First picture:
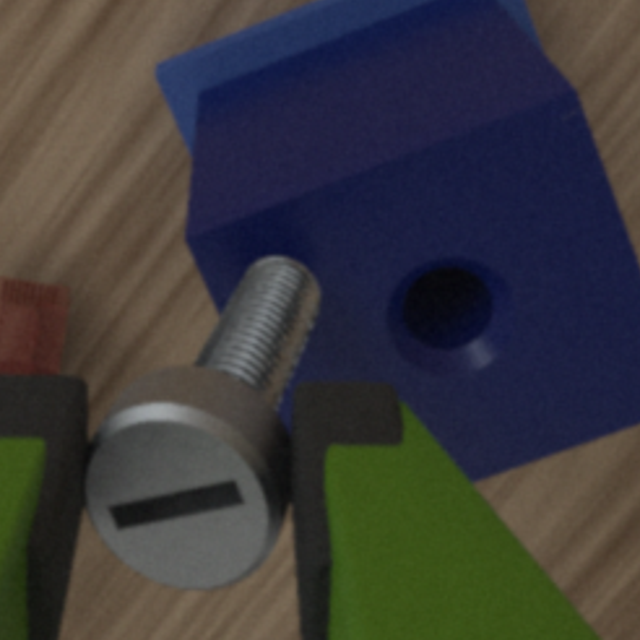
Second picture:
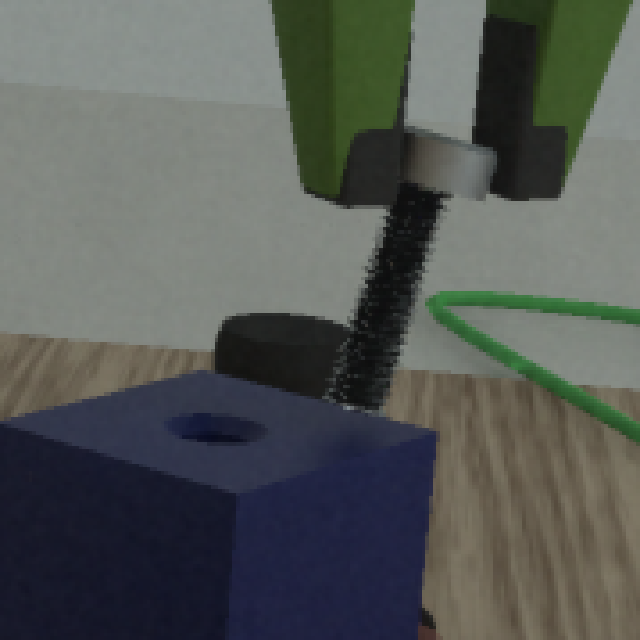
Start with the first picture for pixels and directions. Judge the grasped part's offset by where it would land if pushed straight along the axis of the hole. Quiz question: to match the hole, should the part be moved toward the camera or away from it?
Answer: Away from it

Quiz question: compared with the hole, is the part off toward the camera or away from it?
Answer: Toward it

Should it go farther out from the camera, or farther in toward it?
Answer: Farther out from the camera, 7 mm.

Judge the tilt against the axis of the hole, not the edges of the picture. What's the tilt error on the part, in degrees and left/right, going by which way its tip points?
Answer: 14.6° right

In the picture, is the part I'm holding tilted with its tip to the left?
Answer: No

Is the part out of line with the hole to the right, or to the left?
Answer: left

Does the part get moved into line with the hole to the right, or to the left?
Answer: right
